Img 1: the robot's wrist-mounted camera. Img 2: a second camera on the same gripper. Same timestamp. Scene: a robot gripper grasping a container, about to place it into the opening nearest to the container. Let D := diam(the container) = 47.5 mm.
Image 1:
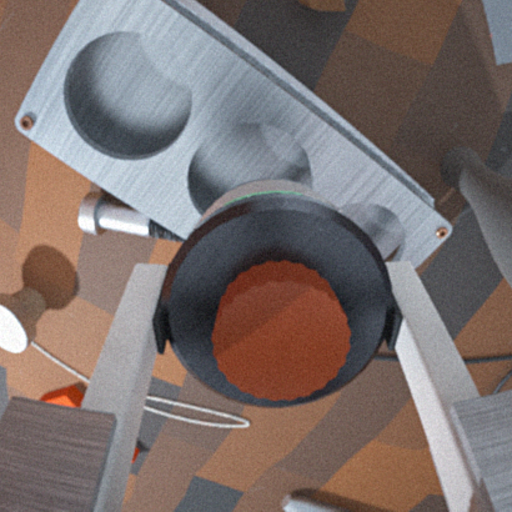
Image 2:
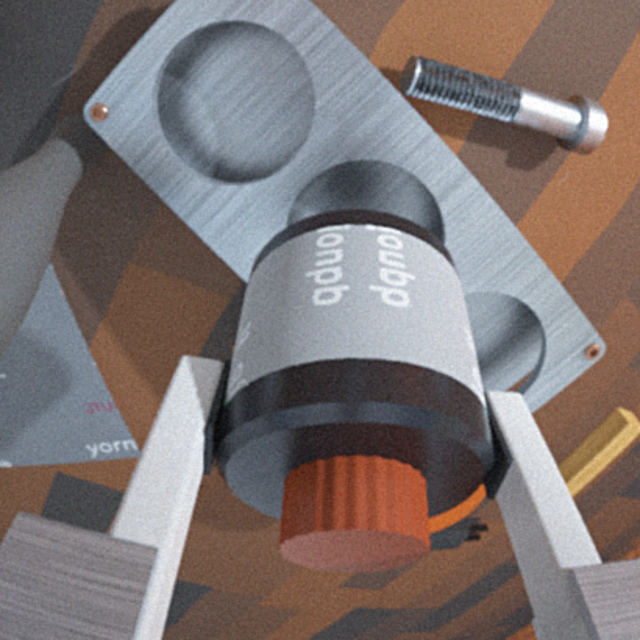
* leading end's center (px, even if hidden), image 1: (271, 254)
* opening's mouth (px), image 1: (250, 183)
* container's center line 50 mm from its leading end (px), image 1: (279, 320)
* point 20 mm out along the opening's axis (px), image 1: (252, 208)
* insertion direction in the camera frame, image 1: [-0.04, -0.39, 0.92]
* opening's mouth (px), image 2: (365, 240)
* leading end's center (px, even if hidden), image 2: (354, 289)
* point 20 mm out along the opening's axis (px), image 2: (367, 261)
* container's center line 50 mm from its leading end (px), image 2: (354, 495)
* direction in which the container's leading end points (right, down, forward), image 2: [0.03, -0.62, 0.78]
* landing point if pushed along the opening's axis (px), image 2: (351, 233)
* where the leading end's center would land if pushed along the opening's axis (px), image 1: (261, 186)

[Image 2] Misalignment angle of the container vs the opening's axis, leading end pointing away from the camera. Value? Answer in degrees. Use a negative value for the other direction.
-22

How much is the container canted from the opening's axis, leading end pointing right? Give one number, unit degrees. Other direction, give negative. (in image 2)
2

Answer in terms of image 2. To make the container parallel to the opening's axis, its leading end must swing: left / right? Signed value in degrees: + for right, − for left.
-2

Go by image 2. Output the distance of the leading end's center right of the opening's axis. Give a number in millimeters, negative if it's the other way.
-4.0

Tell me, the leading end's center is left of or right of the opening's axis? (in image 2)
left

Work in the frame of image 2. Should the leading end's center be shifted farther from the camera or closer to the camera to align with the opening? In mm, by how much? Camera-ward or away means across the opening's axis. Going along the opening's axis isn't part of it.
farther, 2.7 mm

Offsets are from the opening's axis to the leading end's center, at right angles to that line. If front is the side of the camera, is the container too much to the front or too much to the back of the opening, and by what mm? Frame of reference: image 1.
Too much to the back, 2.1 mm.
